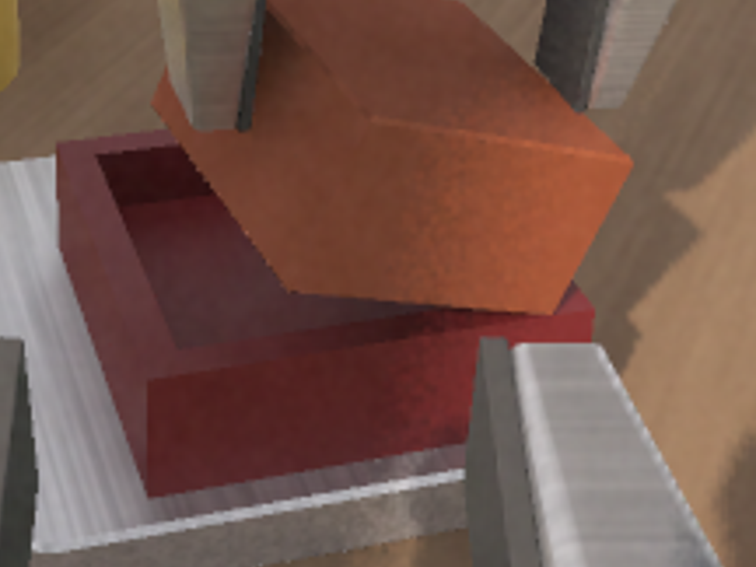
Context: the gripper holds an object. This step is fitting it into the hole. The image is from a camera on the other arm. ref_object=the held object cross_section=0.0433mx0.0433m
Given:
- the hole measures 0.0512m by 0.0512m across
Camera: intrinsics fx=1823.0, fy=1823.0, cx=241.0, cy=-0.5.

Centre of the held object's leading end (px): (345, 210)
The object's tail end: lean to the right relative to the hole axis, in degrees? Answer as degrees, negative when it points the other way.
21
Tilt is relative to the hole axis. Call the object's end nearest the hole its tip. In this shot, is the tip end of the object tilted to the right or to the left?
It's tilted to the left.
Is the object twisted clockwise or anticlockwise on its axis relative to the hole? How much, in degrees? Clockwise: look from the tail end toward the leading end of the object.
Anticlockwise, 10°
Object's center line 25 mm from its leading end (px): (422, 52)
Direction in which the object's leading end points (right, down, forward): [-0.38, 0.87, 0.32]
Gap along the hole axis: 9.6 mm
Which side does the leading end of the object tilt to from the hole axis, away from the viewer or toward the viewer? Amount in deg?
Toward, 6°
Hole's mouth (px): (306, 219)
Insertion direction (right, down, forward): [-0.02, 0.90, 0.43]
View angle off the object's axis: 67°
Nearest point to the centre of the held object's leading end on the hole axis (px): (308, 161)
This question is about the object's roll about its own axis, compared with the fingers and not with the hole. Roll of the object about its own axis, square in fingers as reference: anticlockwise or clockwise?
Anticlockwise
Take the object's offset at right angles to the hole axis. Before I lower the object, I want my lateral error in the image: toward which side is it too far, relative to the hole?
The right.
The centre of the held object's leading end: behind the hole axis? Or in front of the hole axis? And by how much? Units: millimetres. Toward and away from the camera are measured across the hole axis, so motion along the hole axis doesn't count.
In front, 12.5 mm
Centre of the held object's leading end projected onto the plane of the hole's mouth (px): (342, 270)
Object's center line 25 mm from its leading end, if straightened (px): (353, 45)
